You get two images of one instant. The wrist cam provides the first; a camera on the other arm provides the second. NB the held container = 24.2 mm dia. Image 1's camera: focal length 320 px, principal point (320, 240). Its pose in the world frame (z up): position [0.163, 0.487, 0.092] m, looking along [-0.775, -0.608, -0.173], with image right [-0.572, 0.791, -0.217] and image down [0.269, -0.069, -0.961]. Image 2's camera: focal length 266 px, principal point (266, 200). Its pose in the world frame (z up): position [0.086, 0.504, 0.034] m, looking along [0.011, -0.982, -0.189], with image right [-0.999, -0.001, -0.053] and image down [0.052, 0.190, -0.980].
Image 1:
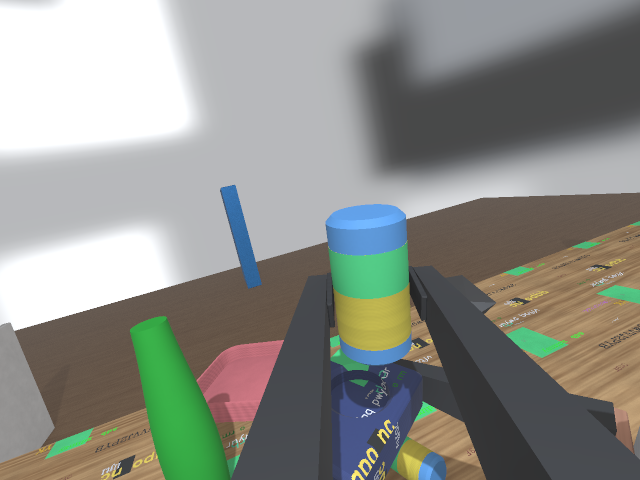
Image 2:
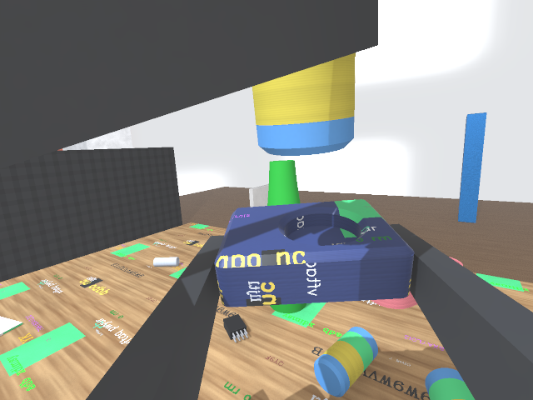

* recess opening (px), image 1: (356, 387)
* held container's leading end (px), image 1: (375, 346)
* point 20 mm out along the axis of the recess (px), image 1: (353, 345)
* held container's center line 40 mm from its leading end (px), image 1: (366, 235)
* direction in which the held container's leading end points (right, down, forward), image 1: [0.12, 0.95, 0.29]
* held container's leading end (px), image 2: (305, 148)
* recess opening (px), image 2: (321, 223)
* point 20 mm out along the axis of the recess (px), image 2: (320, 166)
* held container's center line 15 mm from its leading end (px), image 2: (302, 85)
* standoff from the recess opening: 28.4 mm
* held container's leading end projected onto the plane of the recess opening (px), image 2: (308, 244)
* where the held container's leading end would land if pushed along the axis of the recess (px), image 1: (379, 411)
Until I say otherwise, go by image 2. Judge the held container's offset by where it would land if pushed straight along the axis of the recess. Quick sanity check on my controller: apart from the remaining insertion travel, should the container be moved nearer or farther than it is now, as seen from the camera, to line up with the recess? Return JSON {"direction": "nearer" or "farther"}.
{"direction": "farther"}
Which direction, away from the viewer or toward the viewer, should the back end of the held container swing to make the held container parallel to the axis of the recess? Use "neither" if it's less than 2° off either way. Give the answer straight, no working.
neither
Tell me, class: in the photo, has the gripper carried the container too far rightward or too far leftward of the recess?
It has carried it too far leftward.
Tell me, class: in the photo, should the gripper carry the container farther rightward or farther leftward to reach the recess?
It should carry it farther rightward.
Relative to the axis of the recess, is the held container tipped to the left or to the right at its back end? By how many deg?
left, 0.6°
